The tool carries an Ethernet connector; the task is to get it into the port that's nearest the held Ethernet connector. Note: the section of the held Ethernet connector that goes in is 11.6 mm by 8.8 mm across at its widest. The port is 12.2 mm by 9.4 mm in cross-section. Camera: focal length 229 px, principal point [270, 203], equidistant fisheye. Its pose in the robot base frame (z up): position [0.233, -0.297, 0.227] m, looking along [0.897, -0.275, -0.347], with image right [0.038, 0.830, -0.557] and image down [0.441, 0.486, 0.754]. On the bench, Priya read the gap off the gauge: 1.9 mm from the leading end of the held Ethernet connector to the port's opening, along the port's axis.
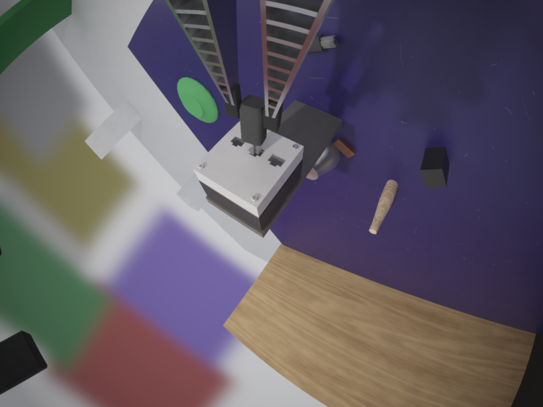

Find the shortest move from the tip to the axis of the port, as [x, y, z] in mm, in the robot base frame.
[0.0, 1.4, -1.5]
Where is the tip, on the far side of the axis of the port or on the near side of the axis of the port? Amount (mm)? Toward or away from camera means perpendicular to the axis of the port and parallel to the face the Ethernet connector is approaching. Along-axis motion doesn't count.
0.2 mm to the near side
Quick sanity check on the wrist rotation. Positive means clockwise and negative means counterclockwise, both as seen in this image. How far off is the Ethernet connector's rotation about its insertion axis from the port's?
-11°
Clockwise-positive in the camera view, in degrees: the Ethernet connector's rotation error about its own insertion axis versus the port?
-11°
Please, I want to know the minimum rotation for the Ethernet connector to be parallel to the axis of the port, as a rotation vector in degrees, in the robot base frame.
[0, 2, 5]
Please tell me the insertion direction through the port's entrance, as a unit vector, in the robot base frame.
[1.00, 0.00, 0.00]
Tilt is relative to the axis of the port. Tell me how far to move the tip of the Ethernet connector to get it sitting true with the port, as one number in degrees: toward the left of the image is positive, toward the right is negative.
-5°
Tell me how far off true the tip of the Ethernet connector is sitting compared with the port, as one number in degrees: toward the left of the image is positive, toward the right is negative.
5°
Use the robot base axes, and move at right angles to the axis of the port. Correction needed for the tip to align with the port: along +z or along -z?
-z
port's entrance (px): [256, 150]
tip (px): [253, 149]
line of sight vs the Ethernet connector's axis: 38°
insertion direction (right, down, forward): [0.04, 0.44, 0.90]
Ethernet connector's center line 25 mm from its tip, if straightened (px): [250, 128]
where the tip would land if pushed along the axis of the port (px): [254, 150]
